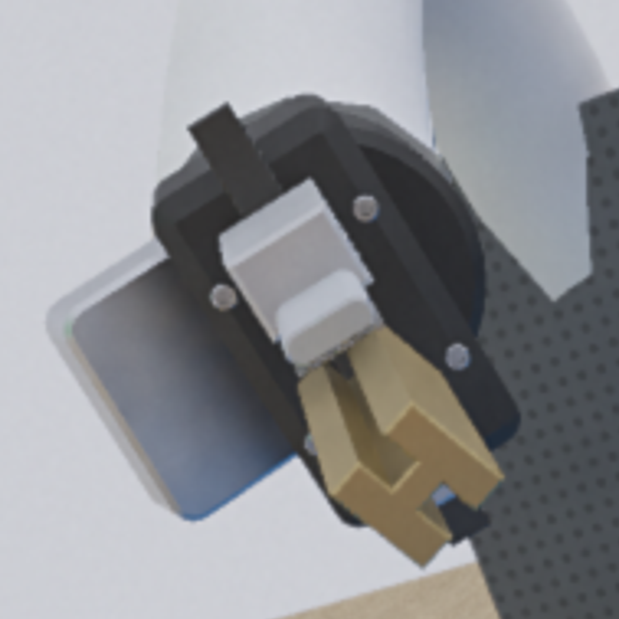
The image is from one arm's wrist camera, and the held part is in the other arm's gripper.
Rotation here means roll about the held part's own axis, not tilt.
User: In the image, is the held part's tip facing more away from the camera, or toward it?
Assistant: toward
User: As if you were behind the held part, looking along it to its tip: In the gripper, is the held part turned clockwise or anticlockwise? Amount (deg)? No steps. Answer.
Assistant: 18° clockwise
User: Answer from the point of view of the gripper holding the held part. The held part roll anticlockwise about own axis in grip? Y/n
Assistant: no
